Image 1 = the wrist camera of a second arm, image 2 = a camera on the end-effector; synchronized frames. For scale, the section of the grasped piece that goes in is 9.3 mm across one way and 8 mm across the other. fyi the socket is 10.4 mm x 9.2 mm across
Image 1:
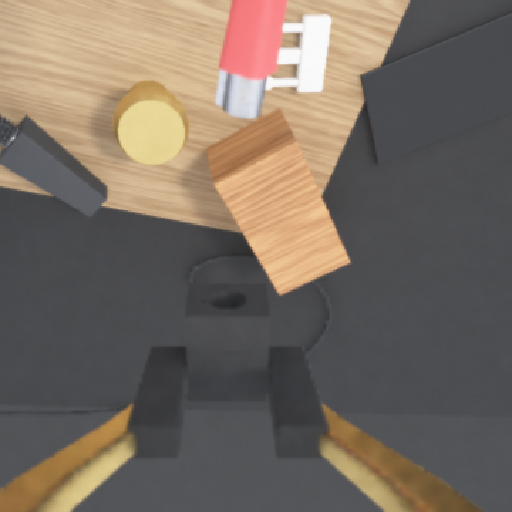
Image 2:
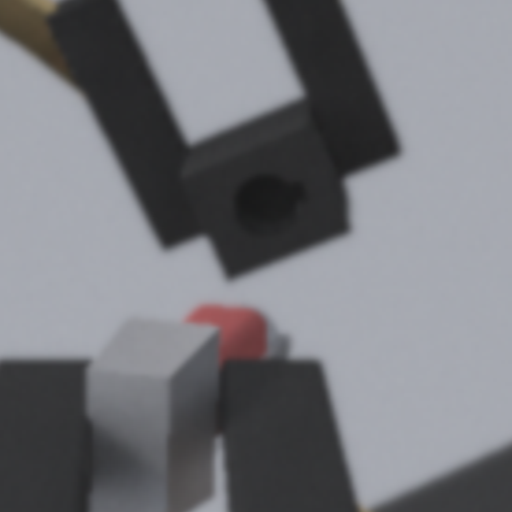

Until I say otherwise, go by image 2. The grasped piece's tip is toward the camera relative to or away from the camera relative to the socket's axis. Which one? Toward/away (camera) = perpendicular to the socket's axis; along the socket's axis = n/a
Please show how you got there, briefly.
Image 2: leading end at (246, 338), socket at (266, 206)
Image 1: leading end at (240, 110), socket at (227, 299)
Let g be the gap along the axis, d the offset away from image 2's camera, and s the offset to the right in image 2
s ≈ -0.2 mm
In image 2 it looks 15.2 mm out along the axis: 0.26 g + 0.97 d = 15.2
In image 1 it looks 38.0 mm out along the axis: 0.89 g + 0.4 d + 0.24 s = 38.0
Solving: g = 40.6 mm, d = 4.8 mm
=> Away

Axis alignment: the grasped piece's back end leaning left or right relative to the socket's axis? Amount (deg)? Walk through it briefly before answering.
Leading end at (246, 338)
30 mm back along its center line: (164, 414)
If it were straight, that would be at (231, 445)
The difference has a component of 71.0 px left
At about 10.51 px/mm, that's 71.0 / 10.51 = 6.8 mm
Its back end leans asin(6.8 / 30) = 13° that way, so its leading end points right
=> Left, 13°

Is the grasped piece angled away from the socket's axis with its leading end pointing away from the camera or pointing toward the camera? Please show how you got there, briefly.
Leading end at (246, 338)
30 mm back along its center line: (164, 414)
If it were straight, that would be at (231, 445)
The difference has a component of 17.7 px toward the camera
At about 9.65 px/mm, that's 17.7 / 9.65 = 1.8 mm
Its back end leans asin(1.8 / 30) = 3° that way, so its leading end points away from the camera
=> Away

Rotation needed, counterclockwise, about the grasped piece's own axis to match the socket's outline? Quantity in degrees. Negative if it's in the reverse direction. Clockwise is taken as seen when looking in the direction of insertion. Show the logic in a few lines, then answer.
Across its leading end, its midline runs from (209, 334) to (284, 342)
Matched to the socket, that would run from (211, 350) to (281, 326)
So it's rolled about 25° clockwise
=> +25
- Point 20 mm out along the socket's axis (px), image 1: (227, 216)
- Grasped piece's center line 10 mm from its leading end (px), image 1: (250, 58)
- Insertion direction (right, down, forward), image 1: [0.00, 0.85, 0.53]
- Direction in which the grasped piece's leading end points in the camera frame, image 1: [-0.16, 0.74, 0.65]
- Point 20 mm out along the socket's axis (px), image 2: (260, 247)
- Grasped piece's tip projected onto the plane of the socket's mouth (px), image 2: (259, 239)
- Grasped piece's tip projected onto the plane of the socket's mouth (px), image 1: (238, 291)

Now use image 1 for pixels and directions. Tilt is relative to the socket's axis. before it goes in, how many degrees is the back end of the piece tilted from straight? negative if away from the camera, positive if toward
+10°

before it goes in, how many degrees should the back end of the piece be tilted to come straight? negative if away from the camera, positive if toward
-10°
